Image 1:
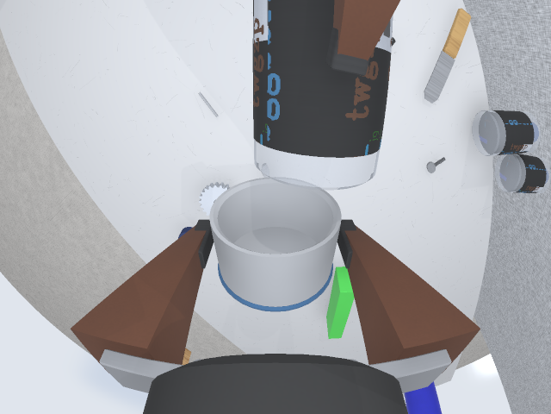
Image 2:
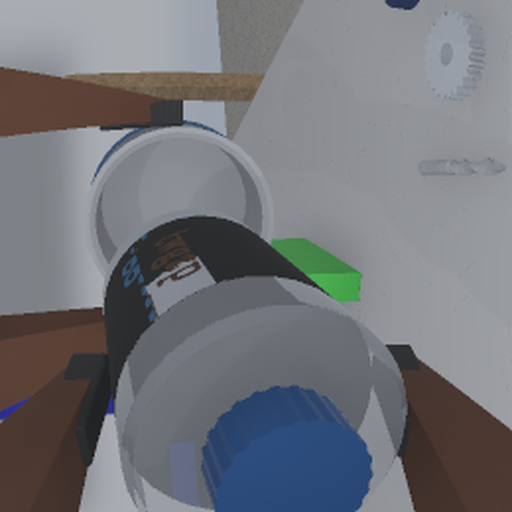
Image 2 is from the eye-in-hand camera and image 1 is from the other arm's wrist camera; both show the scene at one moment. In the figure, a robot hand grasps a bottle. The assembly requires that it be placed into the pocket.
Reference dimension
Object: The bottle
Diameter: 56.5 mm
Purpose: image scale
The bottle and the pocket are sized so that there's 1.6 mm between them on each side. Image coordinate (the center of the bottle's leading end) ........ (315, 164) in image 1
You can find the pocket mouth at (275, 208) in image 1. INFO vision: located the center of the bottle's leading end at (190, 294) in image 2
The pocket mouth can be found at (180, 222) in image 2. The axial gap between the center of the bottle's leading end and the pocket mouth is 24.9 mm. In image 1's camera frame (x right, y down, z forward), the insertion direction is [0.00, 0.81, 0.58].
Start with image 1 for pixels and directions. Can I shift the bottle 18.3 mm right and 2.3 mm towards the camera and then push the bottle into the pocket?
No. That move goes the wrong way. Swing the bottle's tail end 5 degrees towards the camera, pivoting on its leading end. Move the bottle 18.3 mm left and 2.3 mm towards the camera. Then guide it straight in.
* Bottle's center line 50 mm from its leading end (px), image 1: (321, 54)
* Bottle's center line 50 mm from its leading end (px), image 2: (225, 359)
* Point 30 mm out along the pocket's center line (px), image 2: (187, 242)
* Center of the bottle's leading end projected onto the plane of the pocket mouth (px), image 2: (184, 272)
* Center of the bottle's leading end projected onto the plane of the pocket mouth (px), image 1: (311, 208)
